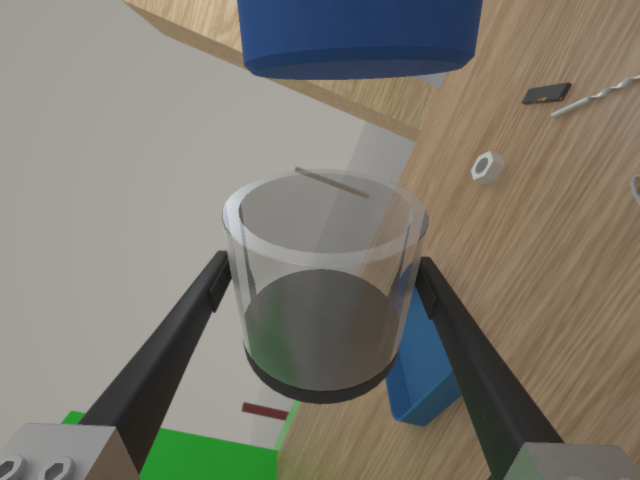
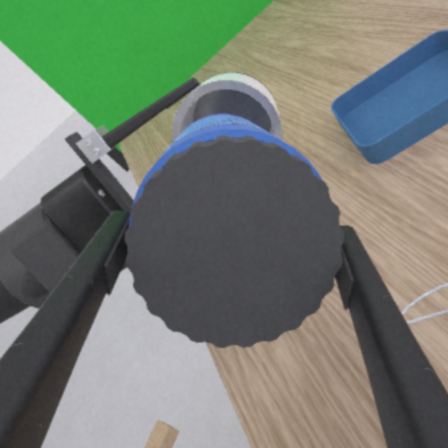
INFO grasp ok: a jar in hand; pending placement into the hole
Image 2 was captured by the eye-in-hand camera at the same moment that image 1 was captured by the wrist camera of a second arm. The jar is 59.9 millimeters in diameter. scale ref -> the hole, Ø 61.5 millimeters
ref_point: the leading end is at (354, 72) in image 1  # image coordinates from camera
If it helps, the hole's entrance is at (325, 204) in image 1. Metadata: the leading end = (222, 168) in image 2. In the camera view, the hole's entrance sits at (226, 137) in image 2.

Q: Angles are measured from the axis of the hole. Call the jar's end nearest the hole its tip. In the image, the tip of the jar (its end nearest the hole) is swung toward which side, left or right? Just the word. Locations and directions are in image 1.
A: right
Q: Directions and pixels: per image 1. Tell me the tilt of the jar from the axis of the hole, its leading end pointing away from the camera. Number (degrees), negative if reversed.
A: -9.4
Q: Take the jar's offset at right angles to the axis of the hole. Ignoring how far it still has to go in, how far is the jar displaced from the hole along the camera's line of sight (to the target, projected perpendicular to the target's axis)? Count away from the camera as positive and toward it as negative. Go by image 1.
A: -3.7 mm
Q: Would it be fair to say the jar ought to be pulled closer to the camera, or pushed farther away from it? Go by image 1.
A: pushed
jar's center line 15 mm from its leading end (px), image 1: (355, 7)
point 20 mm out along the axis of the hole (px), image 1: (326, 149)
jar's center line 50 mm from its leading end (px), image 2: (225, 185)
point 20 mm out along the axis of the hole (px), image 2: (224, 144)
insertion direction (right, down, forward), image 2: [0.05, -0.35, 0.94]
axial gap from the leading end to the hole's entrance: 42.7 mm
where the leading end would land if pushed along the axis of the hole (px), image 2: (228, 149)
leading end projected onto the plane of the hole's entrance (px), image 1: (345, 209)
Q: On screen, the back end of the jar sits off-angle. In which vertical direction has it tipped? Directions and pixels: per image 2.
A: Up
